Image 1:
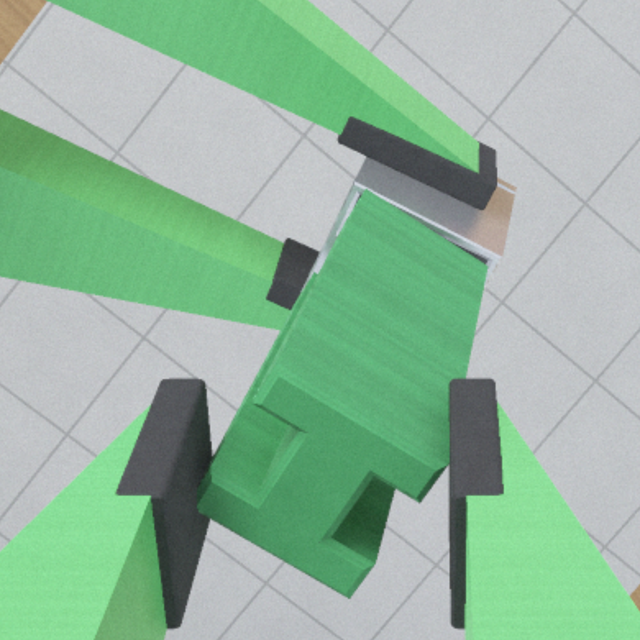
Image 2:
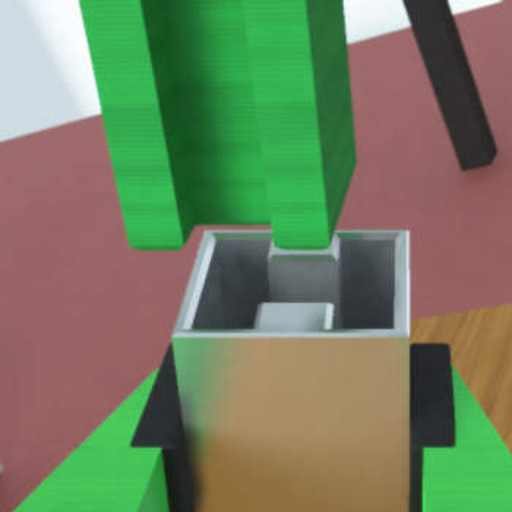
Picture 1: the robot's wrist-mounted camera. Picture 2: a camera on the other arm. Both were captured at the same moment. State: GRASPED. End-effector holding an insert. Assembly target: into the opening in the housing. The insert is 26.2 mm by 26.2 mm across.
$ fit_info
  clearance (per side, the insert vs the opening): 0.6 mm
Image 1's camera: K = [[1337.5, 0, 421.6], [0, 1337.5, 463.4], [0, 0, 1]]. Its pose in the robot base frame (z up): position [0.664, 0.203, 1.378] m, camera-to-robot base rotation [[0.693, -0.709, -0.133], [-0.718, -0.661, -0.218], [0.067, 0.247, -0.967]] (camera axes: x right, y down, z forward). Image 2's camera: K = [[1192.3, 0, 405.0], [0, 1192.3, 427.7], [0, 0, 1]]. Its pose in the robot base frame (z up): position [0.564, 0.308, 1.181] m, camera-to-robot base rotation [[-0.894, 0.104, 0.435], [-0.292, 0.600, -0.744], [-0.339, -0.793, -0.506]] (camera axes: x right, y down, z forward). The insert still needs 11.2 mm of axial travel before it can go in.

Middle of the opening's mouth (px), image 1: [393, 287]
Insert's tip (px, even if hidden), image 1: [391, 282]
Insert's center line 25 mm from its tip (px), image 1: [371, 333]
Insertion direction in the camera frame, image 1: [0.13, -0.51, 0.85]
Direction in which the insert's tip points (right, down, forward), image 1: [0.11, -0.47, 0.88]
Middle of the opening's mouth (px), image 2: [299, 277]
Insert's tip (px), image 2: [250, 210]
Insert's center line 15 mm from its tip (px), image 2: [235, 103]
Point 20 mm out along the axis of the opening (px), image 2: [291, 144]
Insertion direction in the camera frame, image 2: [0.00, 0.82, 0.58]
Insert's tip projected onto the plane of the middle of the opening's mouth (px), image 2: [256, 282]
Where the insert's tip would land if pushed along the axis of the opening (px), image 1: [399, 259]
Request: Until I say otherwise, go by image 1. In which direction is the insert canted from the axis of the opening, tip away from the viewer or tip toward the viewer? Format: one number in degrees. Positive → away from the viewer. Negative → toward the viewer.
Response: 3
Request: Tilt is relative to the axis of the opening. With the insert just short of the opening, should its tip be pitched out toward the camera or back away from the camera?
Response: Out toward the camera
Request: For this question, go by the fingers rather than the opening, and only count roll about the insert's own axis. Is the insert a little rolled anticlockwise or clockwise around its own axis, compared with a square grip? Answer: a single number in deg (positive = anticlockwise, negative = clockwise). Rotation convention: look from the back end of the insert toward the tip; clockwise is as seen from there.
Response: -32
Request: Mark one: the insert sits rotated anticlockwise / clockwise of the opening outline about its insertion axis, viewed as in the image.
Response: clockwise
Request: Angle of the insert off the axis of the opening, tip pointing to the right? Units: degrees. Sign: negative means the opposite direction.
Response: 0
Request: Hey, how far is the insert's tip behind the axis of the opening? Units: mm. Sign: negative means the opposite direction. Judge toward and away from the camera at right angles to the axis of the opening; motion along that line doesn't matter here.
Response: -6.1
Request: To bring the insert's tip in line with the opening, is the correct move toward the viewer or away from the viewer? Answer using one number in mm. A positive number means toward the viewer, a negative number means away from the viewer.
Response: -6.1
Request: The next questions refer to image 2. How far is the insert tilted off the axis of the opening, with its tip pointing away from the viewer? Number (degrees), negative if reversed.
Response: 0
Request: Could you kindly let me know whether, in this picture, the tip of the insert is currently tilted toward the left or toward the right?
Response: The tip is tilted toward the right.
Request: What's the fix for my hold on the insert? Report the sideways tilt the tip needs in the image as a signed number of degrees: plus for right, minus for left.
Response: -3°
